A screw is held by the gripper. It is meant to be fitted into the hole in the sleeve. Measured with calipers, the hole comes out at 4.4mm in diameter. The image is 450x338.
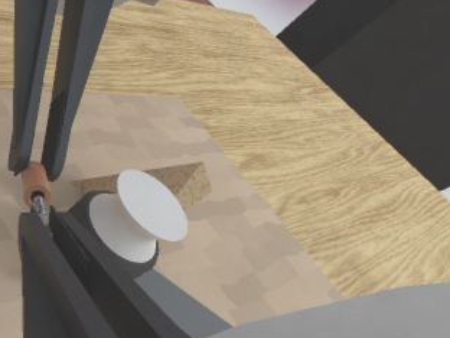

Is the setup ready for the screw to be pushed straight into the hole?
Yes. It's lined up and straight, so slide it straight in.
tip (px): (38, 200)
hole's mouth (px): (37, 197)
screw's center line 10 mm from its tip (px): (40, 213)
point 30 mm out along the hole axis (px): (45, 244)
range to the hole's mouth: 14.7 cm
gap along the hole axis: 1.8 mm
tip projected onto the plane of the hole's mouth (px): (37, 197)
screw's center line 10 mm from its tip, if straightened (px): (40, 213)
